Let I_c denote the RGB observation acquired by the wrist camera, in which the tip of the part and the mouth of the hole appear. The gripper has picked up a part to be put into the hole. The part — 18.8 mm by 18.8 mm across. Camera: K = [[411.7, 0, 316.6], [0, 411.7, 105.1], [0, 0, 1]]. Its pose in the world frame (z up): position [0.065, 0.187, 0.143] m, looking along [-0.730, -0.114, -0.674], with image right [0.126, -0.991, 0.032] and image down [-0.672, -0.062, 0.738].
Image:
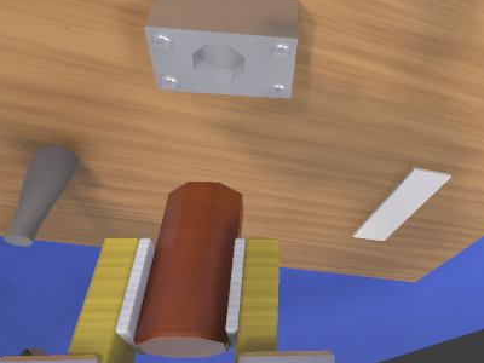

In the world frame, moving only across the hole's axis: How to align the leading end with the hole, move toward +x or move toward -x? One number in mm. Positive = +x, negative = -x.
-5.5
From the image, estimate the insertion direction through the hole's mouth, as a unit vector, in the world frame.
[0.00, 0.00, -1.00]
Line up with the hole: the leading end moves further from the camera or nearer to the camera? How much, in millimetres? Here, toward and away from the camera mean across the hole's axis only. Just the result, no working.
further, 6.2 mm
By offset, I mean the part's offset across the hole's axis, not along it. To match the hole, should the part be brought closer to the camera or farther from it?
Farther
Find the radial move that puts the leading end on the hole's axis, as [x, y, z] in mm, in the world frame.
[-5.5, 4.8, 0.0]
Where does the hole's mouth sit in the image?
(219, 64)
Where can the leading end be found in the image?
(207, 199)
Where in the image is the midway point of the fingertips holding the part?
(198, 253)
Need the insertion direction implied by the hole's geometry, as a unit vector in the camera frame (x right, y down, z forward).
[-0.03, -0.74, 0.67]
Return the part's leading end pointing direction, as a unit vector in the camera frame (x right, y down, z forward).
[-0.03, -0.73, 0.68]
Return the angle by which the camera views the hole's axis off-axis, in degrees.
43 degrees
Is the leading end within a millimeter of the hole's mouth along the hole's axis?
no
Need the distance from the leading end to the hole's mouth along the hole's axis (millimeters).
59.7 mm
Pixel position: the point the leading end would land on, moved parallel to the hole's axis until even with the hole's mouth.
(231, 53)
